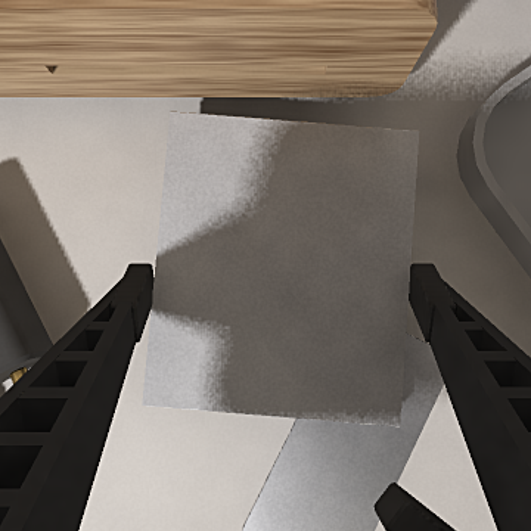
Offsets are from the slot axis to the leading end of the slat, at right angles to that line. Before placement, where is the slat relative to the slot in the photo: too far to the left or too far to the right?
It's too far to the right.
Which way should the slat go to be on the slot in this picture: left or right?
left
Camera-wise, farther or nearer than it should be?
Farther
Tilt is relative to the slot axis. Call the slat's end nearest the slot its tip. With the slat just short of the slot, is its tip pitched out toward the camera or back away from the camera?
Out toward the camera
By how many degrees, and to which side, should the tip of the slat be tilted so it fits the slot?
5° to the left
